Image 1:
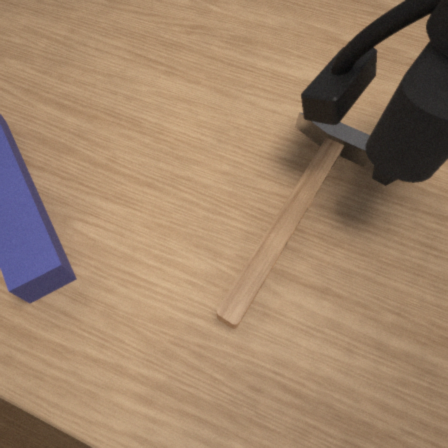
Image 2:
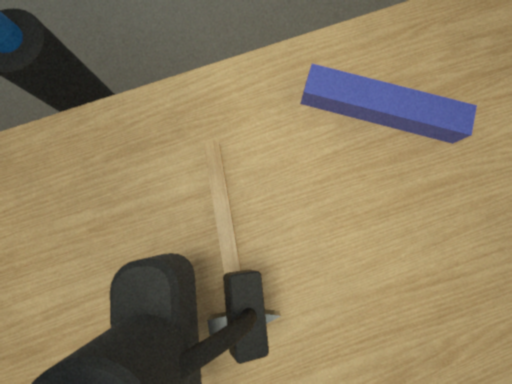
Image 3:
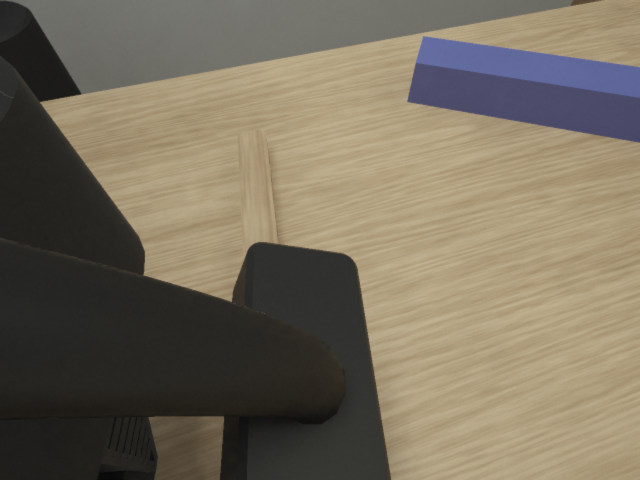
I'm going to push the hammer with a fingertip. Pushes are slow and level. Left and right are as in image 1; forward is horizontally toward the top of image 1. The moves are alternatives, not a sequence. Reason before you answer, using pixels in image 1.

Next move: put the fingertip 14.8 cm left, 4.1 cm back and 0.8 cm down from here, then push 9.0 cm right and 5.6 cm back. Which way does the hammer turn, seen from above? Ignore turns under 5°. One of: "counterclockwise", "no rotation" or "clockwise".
Center of mass: (333, 149)
Path: (222, 217) to (333, 278)
Looking along the push, its line passes 12.0 cm right of the center of mass.
Pushing on the right turns it counterclockwise.
Answer: counterclockwise

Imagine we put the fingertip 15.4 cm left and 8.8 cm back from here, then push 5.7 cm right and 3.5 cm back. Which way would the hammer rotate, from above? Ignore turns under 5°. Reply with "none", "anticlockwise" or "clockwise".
Center of mass: (333, 149)
Path: (214, 264) to (289, 309)
Looking along the push, its line passes 16.4 cm right of the center of mass.
Pushing on the right turns it counterclockwise.
Answer: anticlockwise

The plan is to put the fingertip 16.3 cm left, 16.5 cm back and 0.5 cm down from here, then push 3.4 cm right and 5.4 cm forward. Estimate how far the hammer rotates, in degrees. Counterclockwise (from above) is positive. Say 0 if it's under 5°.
Center of mass: (333, 149)
Path: (201, 368) to (246, 293)
Looking along the push, its line passes 0.1 cm right of the center of mass.
That leaves almost no lever to turn it.
Answer: 0
